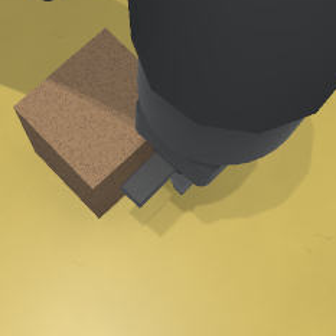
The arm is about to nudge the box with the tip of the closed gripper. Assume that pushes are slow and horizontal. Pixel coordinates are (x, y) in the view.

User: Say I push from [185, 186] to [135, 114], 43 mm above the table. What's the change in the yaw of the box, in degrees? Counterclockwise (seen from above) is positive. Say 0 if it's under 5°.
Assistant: 24
